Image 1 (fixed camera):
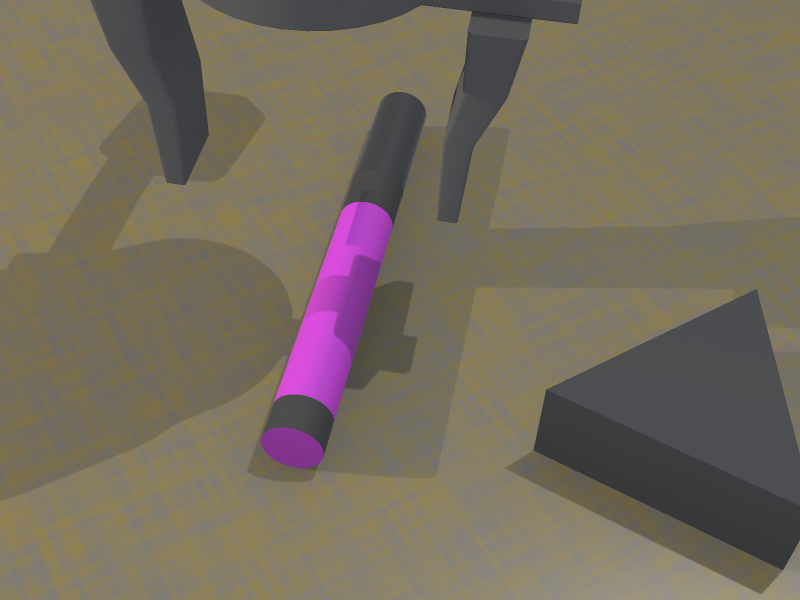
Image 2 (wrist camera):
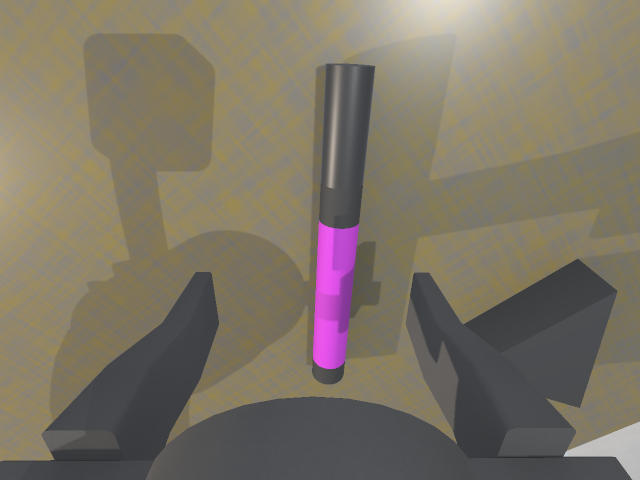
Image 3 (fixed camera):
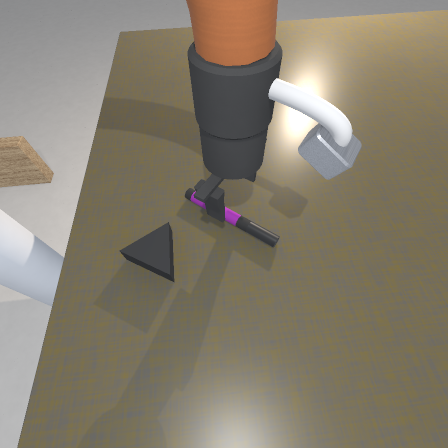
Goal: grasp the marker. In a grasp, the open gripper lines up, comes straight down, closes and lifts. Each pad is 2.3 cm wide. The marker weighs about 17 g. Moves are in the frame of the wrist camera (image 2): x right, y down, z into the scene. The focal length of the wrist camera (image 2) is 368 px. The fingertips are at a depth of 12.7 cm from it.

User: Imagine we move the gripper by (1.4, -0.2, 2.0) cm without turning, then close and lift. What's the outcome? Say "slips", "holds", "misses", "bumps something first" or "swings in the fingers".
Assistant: misses
